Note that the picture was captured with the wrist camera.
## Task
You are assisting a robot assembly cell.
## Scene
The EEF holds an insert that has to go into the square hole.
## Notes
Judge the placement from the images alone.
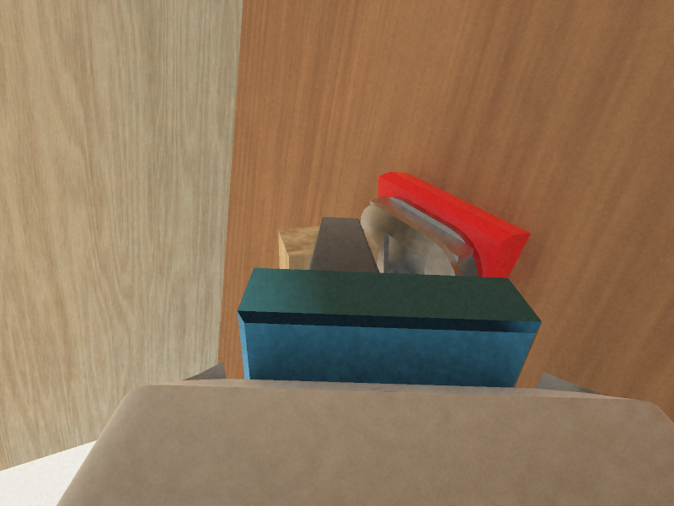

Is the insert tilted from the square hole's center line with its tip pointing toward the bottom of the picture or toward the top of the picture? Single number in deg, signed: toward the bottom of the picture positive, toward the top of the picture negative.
17

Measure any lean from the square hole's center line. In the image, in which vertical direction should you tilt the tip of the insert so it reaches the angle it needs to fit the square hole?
Up

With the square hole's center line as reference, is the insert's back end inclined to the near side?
no

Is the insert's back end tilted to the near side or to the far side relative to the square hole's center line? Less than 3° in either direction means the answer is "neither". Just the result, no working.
far side

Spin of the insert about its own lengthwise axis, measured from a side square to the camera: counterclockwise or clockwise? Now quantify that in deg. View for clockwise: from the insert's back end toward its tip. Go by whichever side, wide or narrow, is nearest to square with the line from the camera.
32° clockwise

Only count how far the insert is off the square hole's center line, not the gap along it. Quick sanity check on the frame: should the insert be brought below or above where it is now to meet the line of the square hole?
Below

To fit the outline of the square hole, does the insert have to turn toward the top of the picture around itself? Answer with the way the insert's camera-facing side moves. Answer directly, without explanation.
no

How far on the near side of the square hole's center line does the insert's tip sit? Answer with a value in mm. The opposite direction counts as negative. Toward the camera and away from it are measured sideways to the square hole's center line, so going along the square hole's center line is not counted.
-8.1

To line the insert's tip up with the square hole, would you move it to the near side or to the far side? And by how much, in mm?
8.1 mm to the near side

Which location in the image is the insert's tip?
x=365, y=258

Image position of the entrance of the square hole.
x=402, y=269

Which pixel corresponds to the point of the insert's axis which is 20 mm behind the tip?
x=313, y=264

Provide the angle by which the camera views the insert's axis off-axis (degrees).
69

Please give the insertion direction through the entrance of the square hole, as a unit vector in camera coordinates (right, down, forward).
[0.84, -0.37, 0.40]

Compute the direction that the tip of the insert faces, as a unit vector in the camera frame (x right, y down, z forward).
[0.95, -0.11, 0.29]

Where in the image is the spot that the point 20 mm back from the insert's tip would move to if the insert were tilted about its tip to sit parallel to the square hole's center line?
x=319, y=279

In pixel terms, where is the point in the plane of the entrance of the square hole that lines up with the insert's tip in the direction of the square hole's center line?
x=380, y=251
